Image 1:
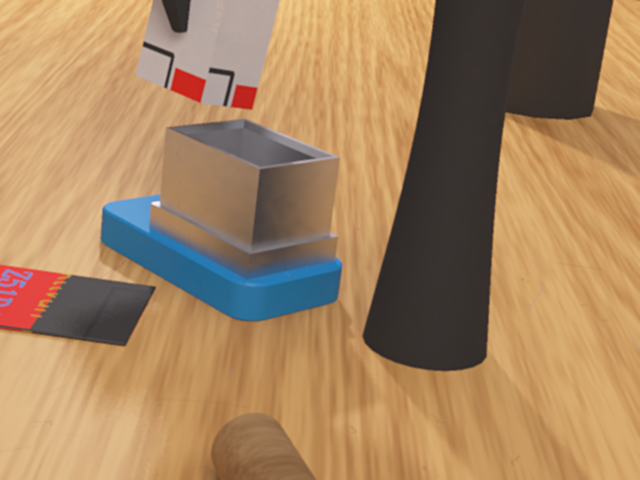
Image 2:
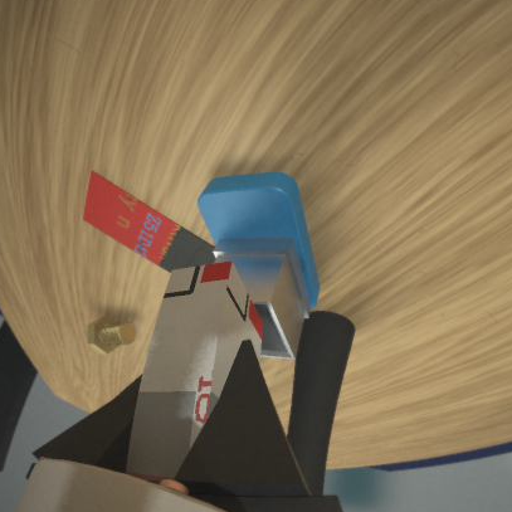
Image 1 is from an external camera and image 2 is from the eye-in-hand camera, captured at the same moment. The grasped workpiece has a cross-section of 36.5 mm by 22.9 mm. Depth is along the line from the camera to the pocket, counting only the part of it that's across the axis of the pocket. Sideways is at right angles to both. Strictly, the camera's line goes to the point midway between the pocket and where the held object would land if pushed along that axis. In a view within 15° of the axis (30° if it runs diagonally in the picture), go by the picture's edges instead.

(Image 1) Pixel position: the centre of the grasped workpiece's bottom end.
(193, 92)
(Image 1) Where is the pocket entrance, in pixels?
(252, 142)
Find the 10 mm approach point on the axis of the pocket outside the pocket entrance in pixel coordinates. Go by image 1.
(255, 112)
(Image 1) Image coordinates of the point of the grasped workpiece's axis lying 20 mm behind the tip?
(207, 35)
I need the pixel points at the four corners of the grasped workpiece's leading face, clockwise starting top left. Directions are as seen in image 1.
(135, 75), (186, 82), (252, 110), (200, 103)
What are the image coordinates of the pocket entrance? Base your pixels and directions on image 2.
(249, 332)
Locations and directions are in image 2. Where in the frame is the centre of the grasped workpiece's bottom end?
(220, 298)
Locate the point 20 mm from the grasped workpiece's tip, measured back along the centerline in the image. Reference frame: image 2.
(211, 346)
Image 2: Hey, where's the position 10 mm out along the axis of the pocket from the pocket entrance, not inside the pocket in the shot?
(243, 351)
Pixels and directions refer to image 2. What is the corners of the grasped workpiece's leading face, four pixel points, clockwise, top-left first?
(172, 270), (232, 260), (263, 323), (211, 328)
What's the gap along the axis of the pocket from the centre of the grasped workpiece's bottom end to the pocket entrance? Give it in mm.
7.5 mm
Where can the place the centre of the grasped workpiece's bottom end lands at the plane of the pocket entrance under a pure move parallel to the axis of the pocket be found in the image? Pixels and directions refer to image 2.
(226, 283)
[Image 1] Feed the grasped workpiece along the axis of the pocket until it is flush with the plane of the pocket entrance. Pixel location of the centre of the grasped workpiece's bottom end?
(191, 113)
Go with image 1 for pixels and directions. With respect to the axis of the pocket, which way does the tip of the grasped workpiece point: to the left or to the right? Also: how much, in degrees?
left, 8°
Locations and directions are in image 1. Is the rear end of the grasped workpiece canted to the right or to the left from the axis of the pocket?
right
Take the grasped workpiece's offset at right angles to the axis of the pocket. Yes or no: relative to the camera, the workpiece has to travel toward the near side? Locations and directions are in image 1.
Yes
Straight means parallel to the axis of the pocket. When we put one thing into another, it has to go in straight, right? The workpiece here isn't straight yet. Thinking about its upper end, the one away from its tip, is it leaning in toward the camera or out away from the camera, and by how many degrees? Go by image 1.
Out away from the camera, 6 degrees.
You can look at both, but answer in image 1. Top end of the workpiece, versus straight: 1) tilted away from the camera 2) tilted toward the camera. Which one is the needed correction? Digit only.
2
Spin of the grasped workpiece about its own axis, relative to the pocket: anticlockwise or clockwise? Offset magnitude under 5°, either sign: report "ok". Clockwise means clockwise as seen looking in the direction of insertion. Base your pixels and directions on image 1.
ok
